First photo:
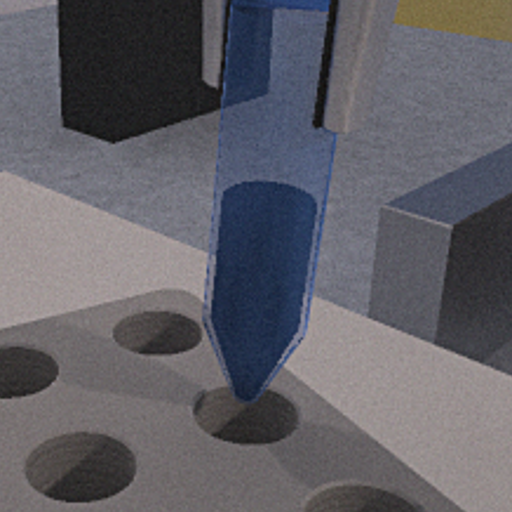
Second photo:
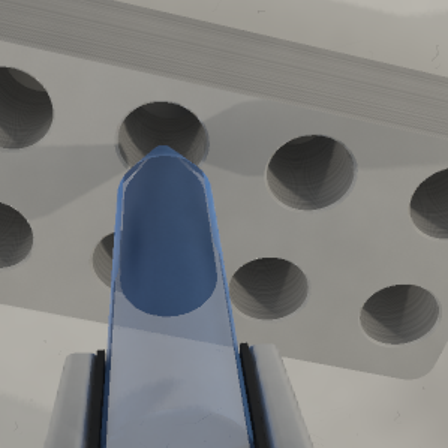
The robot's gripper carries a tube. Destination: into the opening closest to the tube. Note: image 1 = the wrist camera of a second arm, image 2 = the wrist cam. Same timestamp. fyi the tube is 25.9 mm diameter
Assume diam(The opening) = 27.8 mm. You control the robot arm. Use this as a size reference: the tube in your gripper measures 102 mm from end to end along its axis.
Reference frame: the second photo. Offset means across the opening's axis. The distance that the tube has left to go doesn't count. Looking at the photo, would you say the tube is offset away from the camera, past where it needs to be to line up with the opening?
Yes
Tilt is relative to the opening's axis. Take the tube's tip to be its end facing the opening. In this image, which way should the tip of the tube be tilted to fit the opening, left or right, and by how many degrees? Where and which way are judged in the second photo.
Right, 5 degrees
